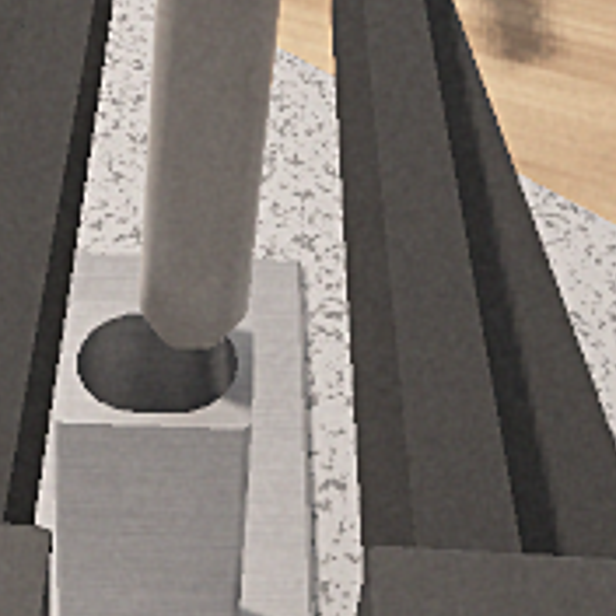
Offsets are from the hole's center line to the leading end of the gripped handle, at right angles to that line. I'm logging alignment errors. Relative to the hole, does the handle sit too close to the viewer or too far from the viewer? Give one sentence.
It sits too far from the viewer.

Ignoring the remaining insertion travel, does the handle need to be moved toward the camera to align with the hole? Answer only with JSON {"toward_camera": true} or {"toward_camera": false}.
{"toward_camera": true}

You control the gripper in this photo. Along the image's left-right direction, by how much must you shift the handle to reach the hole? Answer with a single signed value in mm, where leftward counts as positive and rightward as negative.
+3.3 mm

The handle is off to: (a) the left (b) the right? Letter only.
b

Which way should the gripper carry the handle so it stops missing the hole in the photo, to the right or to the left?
It should carry it to the left.

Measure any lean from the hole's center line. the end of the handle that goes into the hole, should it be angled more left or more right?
right
